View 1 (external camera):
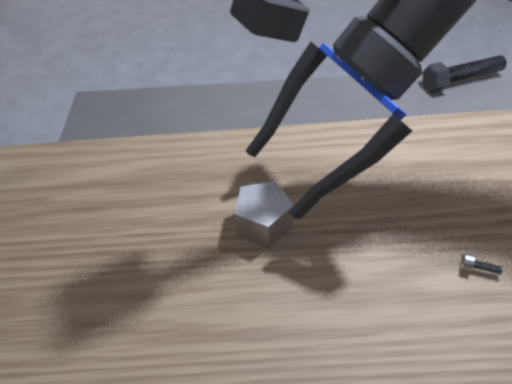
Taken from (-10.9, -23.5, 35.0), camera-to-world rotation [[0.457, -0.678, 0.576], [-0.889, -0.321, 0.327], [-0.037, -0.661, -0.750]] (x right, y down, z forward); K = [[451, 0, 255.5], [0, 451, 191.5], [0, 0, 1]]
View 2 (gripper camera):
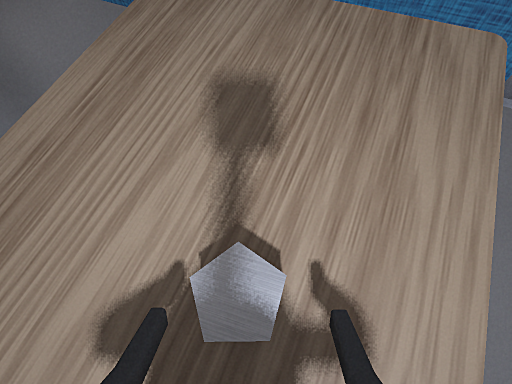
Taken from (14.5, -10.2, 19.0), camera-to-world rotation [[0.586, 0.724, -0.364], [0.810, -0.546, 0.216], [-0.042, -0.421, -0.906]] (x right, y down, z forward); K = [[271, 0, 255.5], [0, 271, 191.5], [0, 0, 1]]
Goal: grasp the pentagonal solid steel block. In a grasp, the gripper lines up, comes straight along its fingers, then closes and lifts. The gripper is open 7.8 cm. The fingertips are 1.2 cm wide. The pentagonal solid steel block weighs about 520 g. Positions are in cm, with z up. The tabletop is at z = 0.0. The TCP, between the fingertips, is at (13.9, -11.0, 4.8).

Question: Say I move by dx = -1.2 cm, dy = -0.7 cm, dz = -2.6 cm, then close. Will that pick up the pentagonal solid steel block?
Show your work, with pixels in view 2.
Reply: Open fingertips: (161, 307) and (297, 308)
Their height above the table: 2.2 cm
Way in: clear.
The fingers overlap it by 2.0 cm from their tips.
Width at the pads: 4.4 cm
Once gripped, the pads press on it about 20° from head-on.
Weight: about 520 g
Center of mass: (240, 295)
The pads can hold that.
Answer: Yes.

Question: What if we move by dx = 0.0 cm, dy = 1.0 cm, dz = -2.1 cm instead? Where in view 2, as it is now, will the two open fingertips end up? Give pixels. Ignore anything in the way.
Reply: (194, 306) and (335, 307)

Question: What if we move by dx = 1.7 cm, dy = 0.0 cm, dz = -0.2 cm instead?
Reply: (185, 350) and (355, 353)
